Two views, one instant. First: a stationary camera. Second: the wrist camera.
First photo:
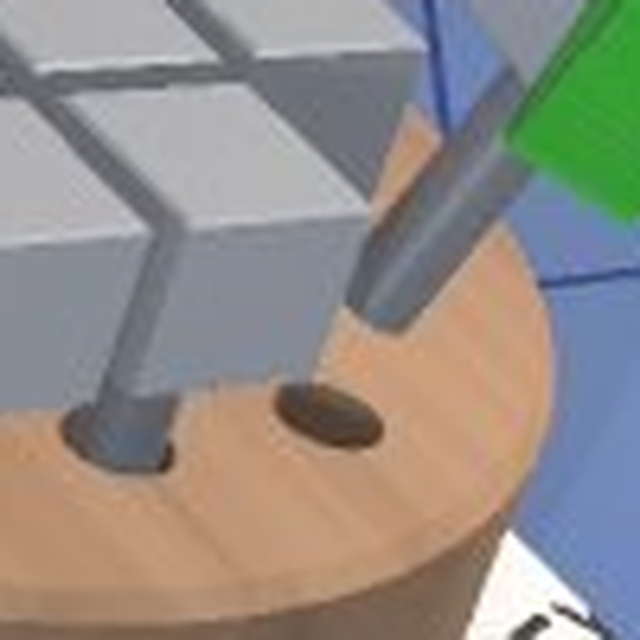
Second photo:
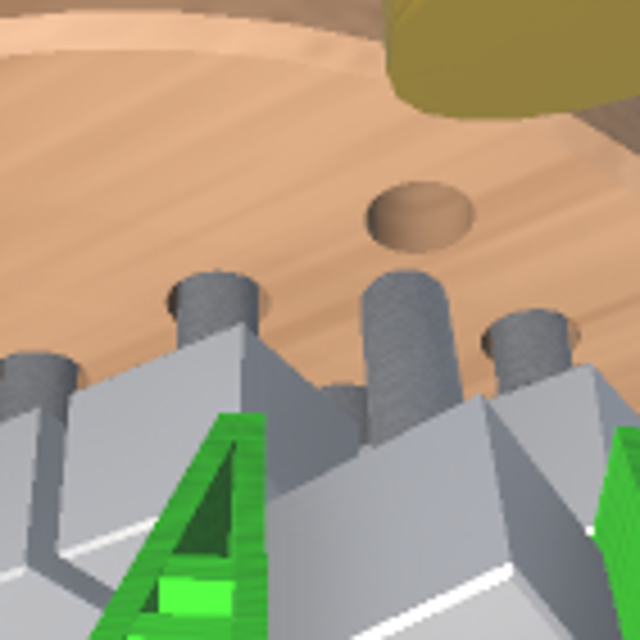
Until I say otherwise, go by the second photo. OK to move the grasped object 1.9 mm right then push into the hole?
No. Tilt the grasped object's back end 17° away from the camera, pivoting on its tip. Then make that move, and slide it straight in.
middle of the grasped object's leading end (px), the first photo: (370, 304)
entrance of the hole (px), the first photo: (328, 415)
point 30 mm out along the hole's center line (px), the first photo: (441, 110)
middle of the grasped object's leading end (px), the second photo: (404, 306)
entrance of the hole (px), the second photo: (419, 218)
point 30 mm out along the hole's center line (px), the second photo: (443, 517)
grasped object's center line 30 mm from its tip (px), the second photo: (435, 559)
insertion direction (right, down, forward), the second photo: [-0.03, -0.80, 0.60]
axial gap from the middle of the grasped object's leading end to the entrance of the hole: 10.1 mm
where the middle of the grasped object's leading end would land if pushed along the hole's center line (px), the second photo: (397, 214)
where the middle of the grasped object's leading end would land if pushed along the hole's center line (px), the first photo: (333, 404)
